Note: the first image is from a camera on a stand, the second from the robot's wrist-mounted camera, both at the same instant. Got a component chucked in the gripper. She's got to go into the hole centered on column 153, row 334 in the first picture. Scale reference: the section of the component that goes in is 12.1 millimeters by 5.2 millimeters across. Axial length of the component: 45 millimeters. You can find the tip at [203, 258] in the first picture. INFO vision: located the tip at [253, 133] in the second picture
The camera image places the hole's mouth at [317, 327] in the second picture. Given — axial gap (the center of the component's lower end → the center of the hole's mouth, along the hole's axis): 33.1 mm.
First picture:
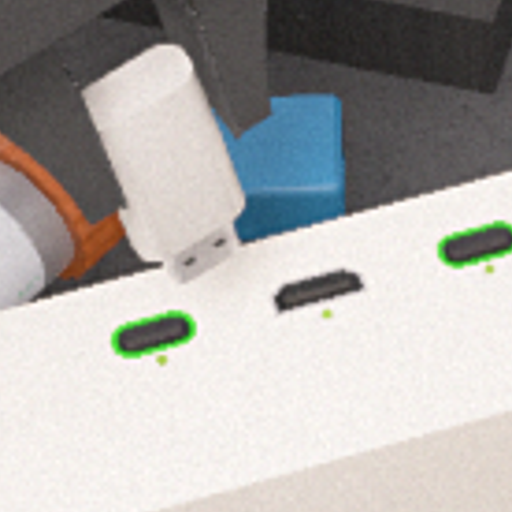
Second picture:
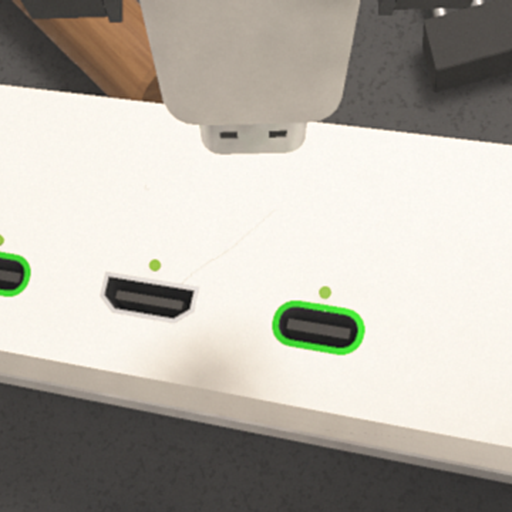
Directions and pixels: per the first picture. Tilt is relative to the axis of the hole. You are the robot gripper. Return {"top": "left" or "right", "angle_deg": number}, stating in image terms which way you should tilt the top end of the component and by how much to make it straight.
{"top": "right", "angle_deg": 9}

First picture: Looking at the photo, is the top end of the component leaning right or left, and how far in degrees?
Left, 9°

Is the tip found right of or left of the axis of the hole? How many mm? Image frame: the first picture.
Right, 9.3 mm

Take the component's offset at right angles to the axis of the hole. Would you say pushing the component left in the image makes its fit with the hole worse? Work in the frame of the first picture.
No

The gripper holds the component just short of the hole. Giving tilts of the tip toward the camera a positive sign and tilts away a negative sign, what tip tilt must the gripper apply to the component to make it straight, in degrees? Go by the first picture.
+2°

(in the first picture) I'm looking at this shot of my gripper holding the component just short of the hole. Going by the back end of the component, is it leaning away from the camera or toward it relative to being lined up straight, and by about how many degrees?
Toward the camera, 2°

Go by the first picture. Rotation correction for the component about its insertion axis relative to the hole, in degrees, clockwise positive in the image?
+14

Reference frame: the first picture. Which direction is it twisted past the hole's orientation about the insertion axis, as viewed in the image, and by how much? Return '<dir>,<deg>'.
counterclockwise,14

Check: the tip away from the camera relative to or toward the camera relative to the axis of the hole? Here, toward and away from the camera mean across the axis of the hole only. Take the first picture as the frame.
Toward
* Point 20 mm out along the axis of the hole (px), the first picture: [143, 258]
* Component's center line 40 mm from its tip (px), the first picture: [141, 105]
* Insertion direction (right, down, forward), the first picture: [0.06, 0.64, 0.76]
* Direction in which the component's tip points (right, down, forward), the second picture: [0.01, 0.11, 0.99]
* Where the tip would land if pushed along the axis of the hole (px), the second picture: [289, 239]
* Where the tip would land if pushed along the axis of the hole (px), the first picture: [218, 385]

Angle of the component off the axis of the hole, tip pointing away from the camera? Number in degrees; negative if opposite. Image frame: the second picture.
4

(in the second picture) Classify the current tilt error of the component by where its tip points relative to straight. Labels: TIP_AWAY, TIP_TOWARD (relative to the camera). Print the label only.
TIP_AWAY
